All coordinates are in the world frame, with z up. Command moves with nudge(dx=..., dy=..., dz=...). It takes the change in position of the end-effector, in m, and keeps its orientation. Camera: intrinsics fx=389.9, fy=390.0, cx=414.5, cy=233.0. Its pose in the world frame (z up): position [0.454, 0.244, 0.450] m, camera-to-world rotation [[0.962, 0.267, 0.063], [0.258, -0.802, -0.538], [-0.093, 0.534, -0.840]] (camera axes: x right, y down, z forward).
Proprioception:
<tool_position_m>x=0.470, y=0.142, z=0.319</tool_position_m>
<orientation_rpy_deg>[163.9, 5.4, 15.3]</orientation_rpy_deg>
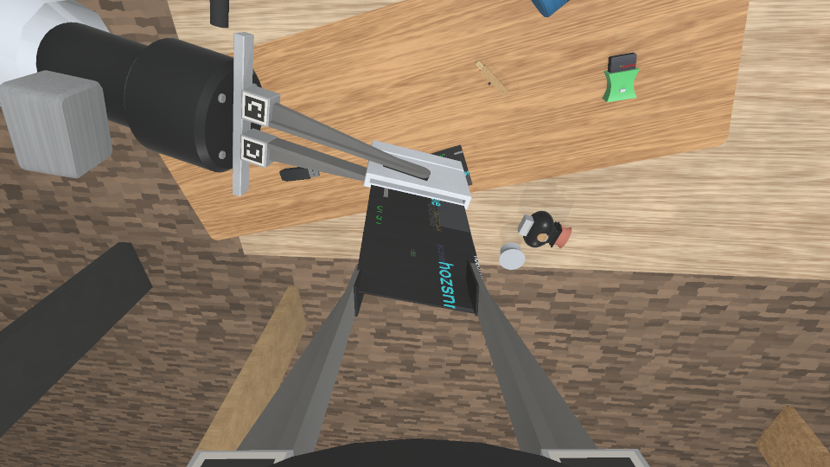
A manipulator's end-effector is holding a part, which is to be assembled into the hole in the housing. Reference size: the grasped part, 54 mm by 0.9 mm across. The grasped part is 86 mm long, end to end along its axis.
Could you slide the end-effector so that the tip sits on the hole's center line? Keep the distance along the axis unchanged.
nudge(dx=0.000, dy=0.001, dz=0.000)
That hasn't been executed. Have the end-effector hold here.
nudge(dx=0.000, dy=0.000, dz=0.000)
